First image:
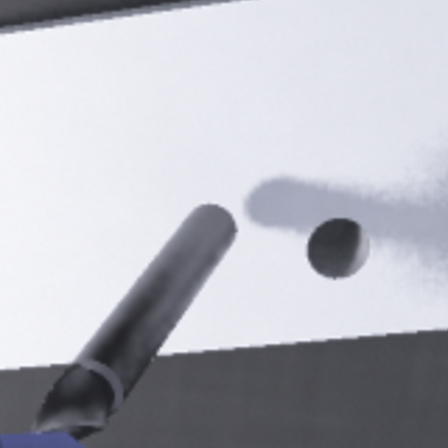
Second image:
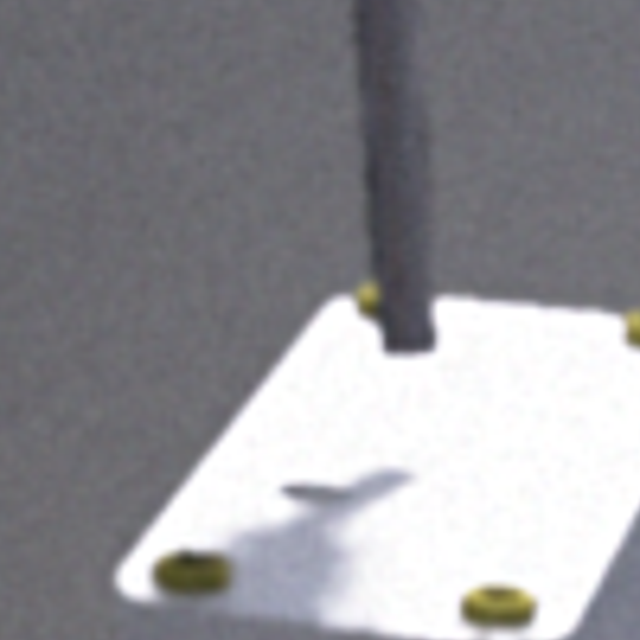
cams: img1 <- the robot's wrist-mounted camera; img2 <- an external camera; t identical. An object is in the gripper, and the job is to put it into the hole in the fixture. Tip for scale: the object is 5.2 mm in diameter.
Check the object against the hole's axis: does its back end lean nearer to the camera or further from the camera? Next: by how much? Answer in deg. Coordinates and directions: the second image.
Further, 20°
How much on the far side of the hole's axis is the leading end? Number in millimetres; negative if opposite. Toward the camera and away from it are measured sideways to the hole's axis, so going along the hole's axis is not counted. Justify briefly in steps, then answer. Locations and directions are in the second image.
The second image: leading end at (410, 359), hole at (311, 491)
The first image: leading end at (212, 227), hole at (338, 248)
Let g be the gap along the axis, d the offset away from the second image's camera, and s the offset to the right in the second image
s ≈ 7.5 mm
In the second image it looks 11.0 mm out along the axis: 0.95 g + 0.33 d = 11.0
In the first image it looks -9.2 mm across the axis (right is positive): -0.97 d + 0.23 s = -9.2
Solving: g = 7.7 mm, d = 11.3 mm
Final answer: 11.3
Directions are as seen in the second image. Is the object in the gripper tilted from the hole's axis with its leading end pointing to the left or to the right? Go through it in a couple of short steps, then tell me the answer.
Leading end at (410, 359)
20 mm back along its center line: (393, 113)
If it were straight, that would be at (420, 120)
The difference has a component of 27.0 px to the left
At about 12.42 px/mm, that's 27.0 / 12.42 = 2.2 mm
Its back end leans asin(2.2 / 20) = 6° that way, so its leading end points to the right
Final answer: Right
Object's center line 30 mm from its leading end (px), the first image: (108, 367)
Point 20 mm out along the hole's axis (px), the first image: (362, 293)
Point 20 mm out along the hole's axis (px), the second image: (320, 250)
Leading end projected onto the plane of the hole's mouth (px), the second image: (405, 450)
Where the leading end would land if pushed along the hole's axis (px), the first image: (210, 213)
